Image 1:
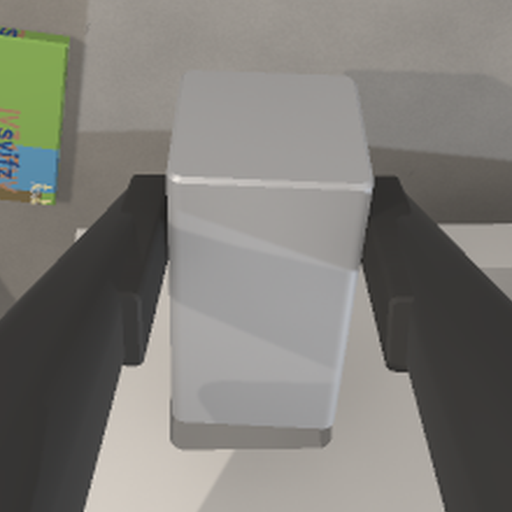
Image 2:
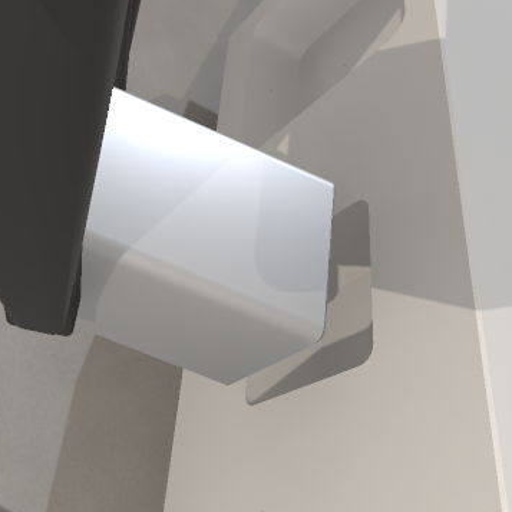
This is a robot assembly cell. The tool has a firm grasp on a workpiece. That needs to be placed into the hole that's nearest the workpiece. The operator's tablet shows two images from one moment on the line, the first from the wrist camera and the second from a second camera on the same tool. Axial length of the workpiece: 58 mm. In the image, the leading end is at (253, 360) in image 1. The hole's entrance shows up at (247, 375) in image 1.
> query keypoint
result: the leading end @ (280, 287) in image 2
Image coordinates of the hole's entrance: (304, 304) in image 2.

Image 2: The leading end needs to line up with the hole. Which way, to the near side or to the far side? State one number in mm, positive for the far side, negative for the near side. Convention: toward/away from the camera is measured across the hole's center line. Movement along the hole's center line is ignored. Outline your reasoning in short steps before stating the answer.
Image 2: leading end at (280, 287), hole at (304, 304)
Image 1: leading end at (253, 360), hole at (247, 375)
Let g be the gap along the axis, d the offset away from image 2's camera, and s the offset downward in image 2
s ≈ -0.7 mm
In image 2 it looks 4.7 mm out along the axis: 0.84 g + 0.55 d = 4.7
In image 1 it looks 1.0 mm across the axis (right is positive): 0.53 d - 0.85 s = 1.0
Solving: g = 5.1 mm, d = 0.8 mm
=> -0.8
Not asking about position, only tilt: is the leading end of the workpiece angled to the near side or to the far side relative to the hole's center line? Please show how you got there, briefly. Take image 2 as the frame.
Leading end at (280, 287)
30 mm back along its center line: (123, 222)
If it were straight, that would be at (131, 216)
The difference has a component of 5.5 px to the far side
At about 1.86 px/mm, that's 5.5 / 1.86 = 3.0 mm
Its back end leans asin(3.0 / 30) = 6° that way, so its leading end points to the near side
=> Near side
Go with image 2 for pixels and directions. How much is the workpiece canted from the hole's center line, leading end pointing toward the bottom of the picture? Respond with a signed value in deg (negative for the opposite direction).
-3
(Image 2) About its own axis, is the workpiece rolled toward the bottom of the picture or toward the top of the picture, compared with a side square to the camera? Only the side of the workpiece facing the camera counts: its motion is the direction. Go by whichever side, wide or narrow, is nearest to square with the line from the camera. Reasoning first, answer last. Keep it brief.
Across its leading end, its midline runs from (271, 364) to (287, 220)
Square to the camera, that would run from (249, 364) to (311, 211)
So it's rolled about 32° toward the top of the picture
=> Up
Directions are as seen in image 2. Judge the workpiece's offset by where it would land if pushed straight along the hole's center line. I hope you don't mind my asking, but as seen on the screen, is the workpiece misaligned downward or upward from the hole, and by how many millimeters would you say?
Upward, 0.7 mm
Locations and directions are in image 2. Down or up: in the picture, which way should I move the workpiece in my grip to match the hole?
down
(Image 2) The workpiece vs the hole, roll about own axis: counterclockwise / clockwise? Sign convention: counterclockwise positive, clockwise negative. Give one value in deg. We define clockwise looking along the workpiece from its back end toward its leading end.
-3
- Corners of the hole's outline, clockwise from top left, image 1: (172, 311), (316, 309), (333, 448), (169, 450)
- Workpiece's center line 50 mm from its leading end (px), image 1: (266, 161)
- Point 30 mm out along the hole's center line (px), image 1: (251, 283)
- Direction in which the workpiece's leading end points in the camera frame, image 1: [-0.01, 0.82, 0.58]
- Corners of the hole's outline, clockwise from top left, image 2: (255, 264), (368, 194), (373, 360), (243, 409)
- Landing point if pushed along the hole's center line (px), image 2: (304, 299)
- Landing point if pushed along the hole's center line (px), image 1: (252, 374)
